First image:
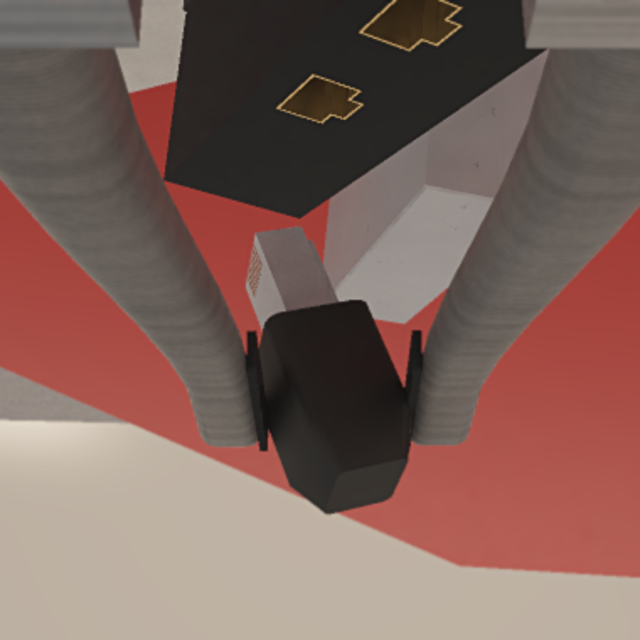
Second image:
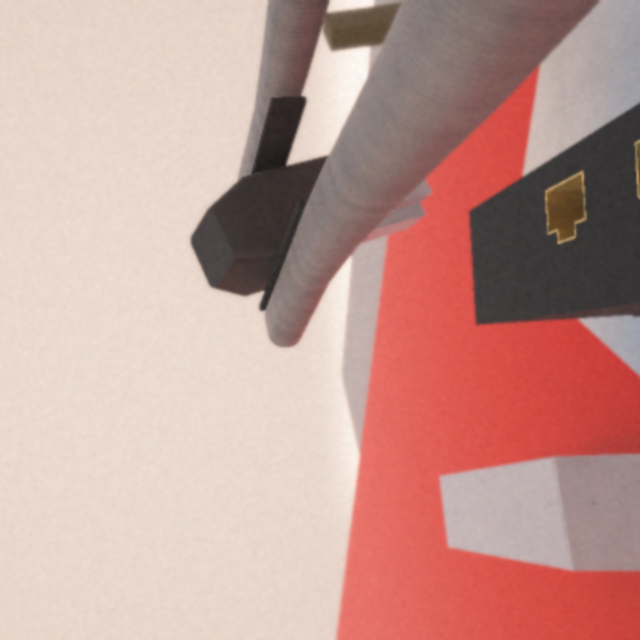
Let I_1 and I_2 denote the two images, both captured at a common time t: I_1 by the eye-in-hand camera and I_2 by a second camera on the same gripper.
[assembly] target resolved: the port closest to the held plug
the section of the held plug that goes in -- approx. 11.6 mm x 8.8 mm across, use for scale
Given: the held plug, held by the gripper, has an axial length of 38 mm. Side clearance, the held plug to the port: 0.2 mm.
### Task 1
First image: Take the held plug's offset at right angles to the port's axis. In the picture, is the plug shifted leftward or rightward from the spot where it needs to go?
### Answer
It's shifted leftward.
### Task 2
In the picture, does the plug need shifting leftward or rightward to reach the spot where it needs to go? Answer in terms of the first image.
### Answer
It needs shifting rightward.
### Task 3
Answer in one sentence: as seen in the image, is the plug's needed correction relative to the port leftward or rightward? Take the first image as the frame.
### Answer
Its needed correction is rightward.
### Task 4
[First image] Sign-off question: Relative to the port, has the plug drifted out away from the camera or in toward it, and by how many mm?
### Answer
In toward the camera, 1.7 mm
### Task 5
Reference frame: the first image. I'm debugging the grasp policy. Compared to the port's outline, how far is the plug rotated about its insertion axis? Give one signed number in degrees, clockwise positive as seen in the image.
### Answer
-14°
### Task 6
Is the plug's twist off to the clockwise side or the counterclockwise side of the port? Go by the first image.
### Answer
counterclockwise
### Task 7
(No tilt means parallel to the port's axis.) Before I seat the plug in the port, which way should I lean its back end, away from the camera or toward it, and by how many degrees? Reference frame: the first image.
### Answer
Away from the camera, by 20 degrees.
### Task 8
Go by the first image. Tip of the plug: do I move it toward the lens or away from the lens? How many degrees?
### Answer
Toward the lens, 20°
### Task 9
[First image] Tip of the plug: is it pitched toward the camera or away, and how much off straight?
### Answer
Away, 20°
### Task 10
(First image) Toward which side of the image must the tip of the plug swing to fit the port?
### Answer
Right
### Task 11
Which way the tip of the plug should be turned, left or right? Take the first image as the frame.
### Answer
It should be turned to the right.
